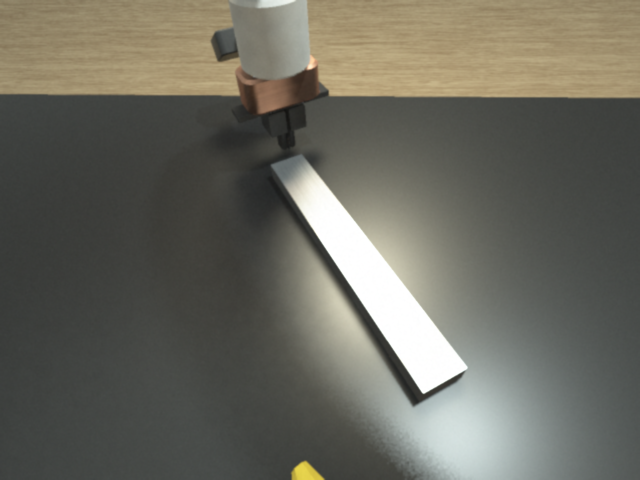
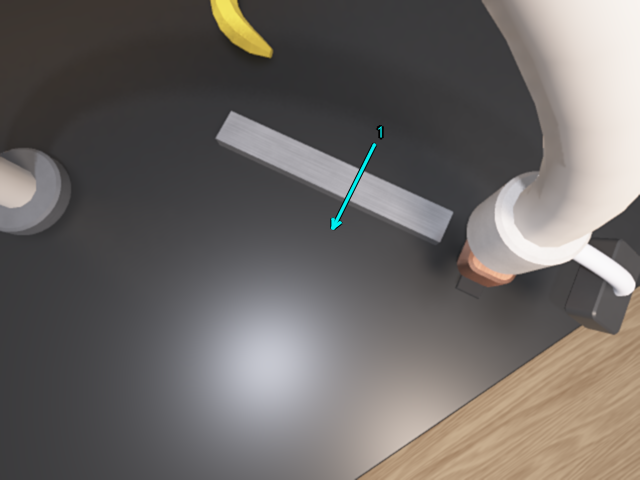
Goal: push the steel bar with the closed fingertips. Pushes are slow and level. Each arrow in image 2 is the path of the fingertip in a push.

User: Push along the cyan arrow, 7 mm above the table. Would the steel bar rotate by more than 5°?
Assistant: Yes
